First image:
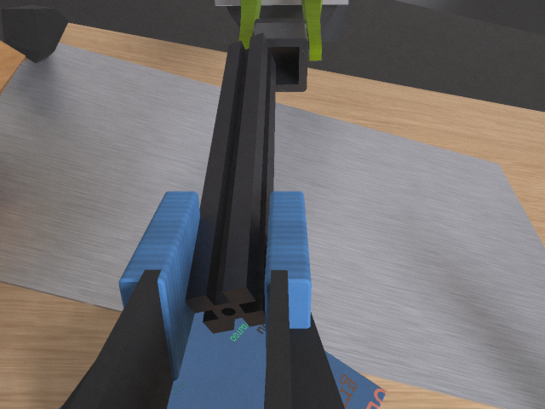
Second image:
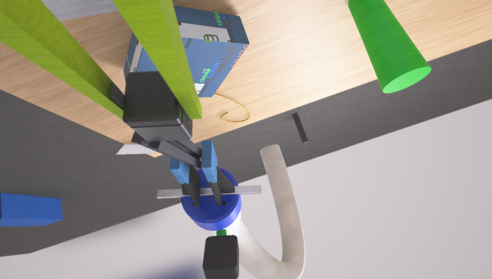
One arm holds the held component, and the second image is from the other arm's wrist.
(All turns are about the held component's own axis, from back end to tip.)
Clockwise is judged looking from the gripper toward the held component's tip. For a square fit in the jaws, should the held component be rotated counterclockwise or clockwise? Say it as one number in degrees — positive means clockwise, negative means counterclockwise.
20
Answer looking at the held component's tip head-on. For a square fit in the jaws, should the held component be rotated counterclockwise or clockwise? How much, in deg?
Counterclockwise, 20 degrees
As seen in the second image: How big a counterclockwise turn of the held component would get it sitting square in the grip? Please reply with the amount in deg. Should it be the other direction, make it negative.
20
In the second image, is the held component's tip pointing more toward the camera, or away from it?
Toward
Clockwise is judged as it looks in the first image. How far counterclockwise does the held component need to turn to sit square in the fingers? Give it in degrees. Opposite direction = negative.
-20
